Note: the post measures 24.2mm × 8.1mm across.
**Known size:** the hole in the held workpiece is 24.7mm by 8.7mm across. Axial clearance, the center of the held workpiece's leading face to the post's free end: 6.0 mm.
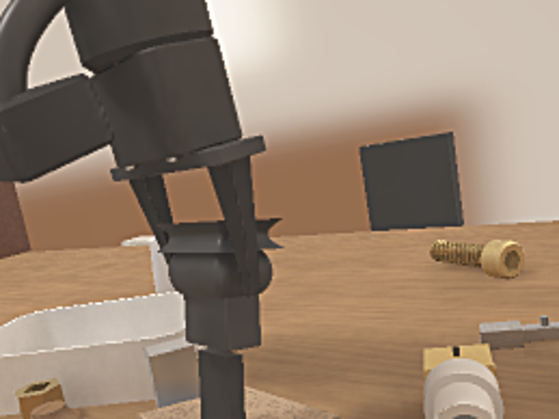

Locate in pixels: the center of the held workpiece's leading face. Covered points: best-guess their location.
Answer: (222, 343)

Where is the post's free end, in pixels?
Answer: (219, 352)

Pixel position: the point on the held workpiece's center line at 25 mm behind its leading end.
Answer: (219, 286)

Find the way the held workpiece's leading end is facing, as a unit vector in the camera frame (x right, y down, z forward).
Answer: [0.05, 1.00, 0.07]

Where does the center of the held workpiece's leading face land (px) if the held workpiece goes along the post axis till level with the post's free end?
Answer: (223, 357)

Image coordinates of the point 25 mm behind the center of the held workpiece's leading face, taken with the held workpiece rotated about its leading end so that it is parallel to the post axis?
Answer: (220, 286)

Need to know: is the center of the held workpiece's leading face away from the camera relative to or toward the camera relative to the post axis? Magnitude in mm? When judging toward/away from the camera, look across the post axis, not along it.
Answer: Hard to tell from this view: probably between 23.0 mm toward and 4.0 mm toward. A closer look or another angle would help.

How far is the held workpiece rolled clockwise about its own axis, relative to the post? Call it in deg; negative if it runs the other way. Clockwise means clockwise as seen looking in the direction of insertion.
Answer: +1

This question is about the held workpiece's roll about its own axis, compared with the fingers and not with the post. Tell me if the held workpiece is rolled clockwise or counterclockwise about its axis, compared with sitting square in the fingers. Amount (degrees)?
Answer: 1° clockwise

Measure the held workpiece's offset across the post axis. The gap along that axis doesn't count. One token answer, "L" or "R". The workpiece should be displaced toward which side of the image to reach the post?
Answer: L

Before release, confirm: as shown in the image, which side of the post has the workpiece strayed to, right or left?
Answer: Right

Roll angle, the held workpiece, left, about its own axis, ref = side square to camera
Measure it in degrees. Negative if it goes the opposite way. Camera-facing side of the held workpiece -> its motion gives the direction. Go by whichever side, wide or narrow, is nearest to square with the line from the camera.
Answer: -34
